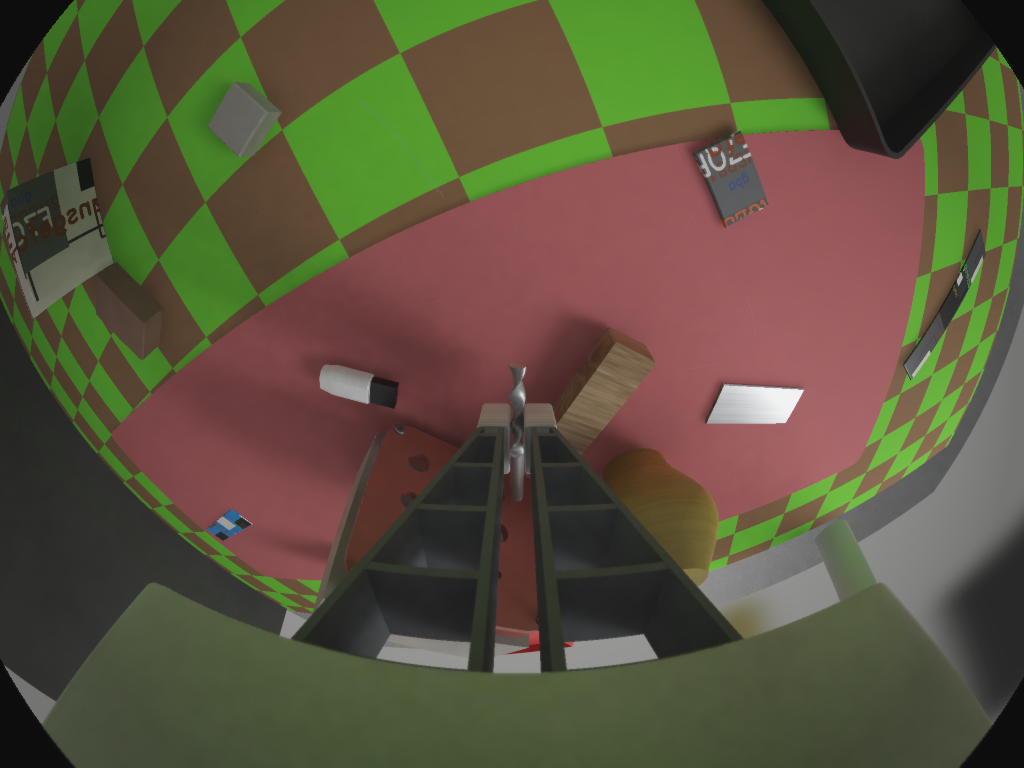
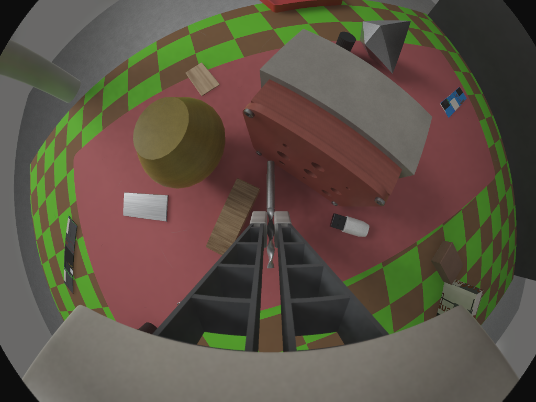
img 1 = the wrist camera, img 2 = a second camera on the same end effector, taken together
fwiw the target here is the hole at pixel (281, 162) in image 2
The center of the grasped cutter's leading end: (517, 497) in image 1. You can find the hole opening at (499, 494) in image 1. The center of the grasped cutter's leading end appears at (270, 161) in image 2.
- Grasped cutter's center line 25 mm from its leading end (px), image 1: (517, 465)
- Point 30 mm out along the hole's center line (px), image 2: (259, 196)
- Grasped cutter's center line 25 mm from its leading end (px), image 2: (270, 194)
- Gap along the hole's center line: 3.7 mm
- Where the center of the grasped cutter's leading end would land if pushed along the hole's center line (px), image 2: (273, 157)
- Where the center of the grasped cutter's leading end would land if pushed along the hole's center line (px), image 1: (512, 500)
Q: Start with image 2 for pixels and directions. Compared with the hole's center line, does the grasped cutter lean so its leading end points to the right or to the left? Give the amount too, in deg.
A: 33 degrees left
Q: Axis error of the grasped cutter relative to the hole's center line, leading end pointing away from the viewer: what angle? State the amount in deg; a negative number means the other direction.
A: 9
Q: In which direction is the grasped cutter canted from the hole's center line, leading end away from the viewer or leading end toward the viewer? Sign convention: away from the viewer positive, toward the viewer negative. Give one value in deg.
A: 9
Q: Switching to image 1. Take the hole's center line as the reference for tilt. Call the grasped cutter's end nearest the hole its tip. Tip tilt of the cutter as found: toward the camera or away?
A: As found, the tip is tilted 25° away from the camera.
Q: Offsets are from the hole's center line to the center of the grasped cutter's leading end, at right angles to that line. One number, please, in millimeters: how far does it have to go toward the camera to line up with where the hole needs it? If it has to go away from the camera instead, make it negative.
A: +3.9 mm
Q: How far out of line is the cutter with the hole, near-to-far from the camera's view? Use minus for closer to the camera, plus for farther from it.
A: +3.9 mm
